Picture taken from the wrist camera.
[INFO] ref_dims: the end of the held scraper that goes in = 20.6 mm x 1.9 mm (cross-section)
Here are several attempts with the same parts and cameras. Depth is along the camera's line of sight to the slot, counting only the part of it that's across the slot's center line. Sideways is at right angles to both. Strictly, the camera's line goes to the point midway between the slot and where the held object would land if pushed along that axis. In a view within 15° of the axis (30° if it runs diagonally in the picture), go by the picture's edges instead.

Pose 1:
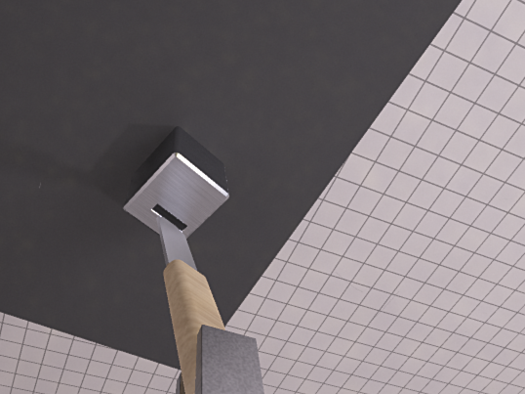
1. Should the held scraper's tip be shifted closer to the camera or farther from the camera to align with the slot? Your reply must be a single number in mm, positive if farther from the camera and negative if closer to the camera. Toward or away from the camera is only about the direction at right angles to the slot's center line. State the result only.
-3.0

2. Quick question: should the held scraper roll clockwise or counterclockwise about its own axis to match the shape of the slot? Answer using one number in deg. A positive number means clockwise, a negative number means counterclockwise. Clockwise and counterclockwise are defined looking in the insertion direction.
1
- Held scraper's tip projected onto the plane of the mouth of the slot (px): [169, 222]
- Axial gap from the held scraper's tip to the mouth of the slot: 0.4 mm

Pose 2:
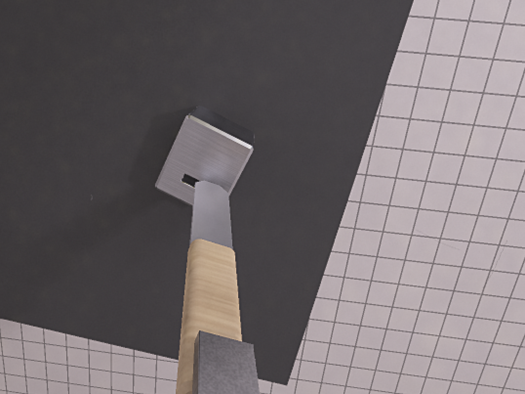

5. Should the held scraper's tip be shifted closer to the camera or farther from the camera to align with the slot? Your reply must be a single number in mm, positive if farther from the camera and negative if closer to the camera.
4.6

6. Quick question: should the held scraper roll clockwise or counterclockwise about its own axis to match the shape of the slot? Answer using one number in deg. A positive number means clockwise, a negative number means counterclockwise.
5
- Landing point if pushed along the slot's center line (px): [211, 183]
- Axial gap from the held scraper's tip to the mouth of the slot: 0.9 mm

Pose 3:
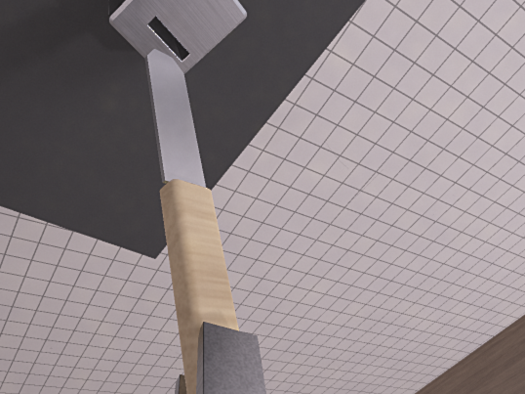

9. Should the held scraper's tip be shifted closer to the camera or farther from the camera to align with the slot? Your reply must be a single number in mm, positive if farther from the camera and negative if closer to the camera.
-2.2

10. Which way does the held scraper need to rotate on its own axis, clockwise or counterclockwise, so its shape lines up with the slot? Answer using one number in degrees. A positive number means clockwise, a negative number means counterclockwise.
14
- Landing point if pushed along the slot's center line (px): [161, 47]
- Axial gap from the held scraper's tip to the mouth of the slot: 8.7 mm

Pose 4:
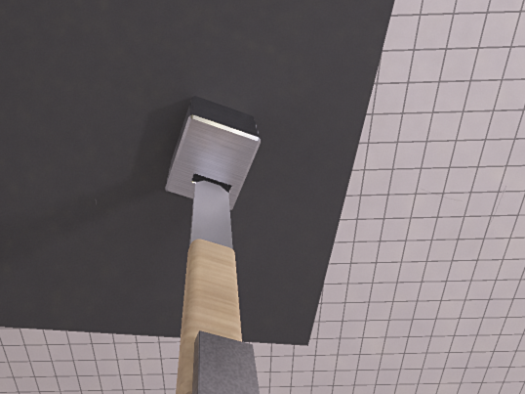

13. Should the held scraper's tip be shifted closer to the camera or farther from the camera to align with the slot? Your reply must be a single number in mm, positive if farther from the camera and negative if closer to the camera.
0.0

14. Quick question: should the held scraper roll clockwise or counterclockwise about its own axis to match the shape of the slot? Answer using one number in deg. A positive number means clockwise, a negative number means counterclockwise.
0
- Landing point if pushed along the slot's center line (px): [211, 183]
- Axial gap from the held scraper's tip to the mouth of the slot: 0.1 mm
